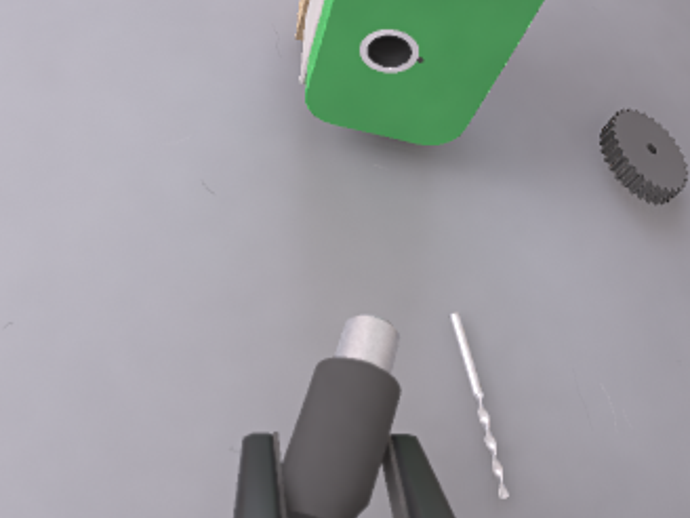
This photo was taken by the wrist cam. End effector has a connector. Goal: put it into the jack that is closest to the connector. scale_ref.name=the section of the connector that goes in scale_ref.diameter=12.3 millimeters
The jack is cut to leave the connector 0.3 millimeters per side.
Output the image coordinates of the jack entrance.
(389, 51)
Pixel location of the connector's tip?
(374, 326)
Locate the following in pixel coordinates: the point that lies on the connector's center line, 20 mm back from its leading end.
(349, 407)
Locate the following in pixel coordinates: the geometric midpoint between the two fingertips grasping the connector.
(330, 440)
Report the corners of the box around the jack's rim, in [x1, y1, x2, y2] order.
[366, 34, 412, 67]
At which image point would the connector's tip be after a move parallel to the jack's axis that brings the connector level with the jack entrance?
(379, 49)
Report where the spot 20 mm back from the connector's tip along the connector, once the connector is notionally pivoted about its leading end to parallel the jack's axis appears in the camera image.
(368, 416)
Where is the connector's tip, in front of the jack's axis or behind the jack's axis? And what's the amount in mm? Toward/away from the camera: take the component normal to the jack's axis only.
in front, 0.9 mm
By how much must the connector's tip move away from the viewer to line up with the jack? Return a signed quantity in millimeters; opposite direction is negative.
0.9
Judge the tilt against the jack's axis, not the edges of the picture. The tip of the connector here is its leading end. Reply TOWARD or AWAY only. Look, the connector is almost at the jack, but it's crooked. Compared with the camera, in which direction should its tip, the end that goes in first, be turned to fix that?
TOWARD
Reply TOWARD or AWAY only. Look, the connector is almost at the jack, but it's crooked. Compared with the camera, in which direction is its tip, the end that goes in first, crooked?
AWAY
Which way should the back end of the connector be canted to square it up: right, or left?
It should be canted right.
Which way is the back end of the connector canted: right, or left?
It's canted left.
